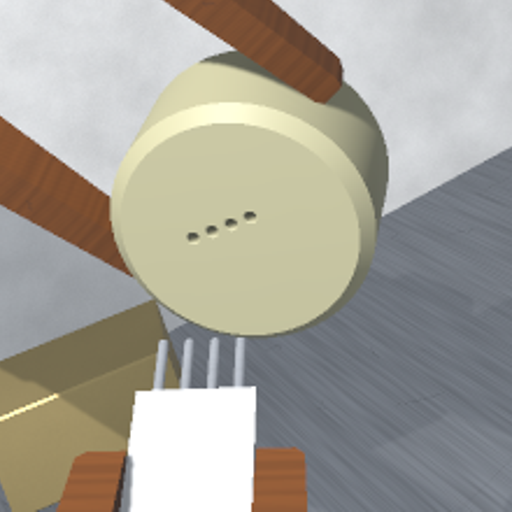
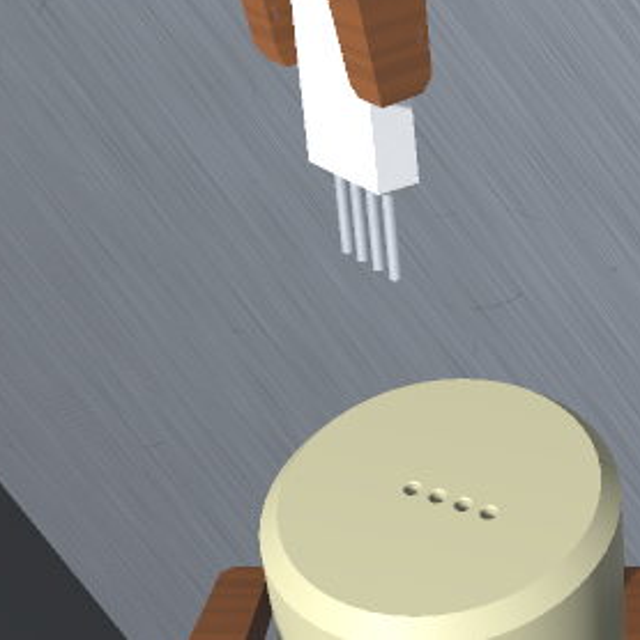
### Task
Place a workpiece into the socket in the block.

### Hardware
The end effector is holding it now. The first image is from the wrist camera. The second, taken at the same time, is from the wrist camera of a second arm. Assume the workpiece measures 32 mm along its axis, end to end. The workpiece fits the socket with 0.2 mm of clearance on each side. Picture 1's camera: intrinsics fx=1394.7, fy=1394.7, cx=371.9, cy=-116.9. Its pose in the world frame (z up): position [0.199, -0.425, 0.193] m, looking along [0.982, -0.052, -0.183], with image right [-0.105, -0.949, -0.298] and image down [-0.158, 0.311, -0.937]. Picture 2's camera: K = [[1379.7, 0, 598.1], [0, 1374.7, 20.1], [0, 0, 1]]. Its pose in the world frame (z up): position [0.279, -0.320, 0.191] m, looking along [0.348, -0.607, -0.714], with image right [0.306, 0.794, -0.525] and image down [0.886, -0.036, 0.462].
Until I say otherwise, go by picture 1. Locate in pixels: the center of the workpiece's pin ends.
(202, 342)
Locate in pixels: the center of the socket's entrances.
(221, 228)
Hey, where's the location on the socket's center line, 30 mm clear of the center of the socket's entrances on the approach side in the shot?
(153, 399)
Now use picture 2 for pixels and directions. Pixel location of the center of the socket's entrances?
(450, 500)
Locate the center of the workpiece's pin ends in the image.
(371, 264)
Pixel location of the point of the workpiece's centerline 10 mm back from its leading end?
(359, 145)
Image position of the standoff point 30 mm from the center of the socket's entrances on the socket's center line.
(415, 208)
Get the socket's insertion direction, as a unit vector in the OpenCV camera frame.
[0.04, 0.90, 0.43]
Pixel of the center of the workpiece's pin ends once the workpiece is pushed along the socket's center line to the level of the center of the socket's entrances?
(403, 492)
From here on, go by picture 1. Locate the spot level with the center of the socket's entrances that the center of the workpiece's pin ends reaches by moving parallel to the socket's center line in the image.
(250, 210)
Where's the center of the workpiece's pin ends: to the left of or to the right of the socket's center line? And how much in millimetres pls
2.4 mm right
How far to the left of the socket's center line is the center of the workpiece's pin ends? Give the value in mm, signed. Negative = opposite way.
-2.4
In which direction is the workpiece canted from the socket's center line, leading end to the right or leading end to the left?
left
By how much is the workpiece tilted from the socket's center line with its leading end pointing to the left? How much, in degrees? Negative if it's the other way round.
11
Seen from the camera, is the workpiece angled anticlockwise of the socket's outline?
No
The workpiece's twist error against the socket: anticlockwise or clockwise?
The twist error is clockwise.
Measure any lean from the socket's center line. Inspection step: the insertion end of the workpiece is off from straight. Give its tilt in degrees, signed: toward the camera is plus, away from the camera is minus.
3°
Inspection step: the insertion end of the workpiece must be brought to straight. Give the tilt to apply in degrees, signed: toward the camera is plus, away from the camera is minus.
-3°
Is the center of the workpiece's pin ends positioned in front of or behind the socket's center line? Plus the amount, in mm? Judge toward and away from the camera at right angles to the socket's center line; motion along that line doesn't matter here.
3.6 mm in front
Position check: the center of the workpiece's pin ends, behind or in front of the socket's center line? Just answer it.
in front
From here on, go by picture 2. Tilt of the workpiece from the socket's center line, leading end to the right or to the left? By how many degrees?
2° left
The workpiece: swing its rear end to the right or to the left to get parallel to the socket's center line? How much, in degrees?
2° left
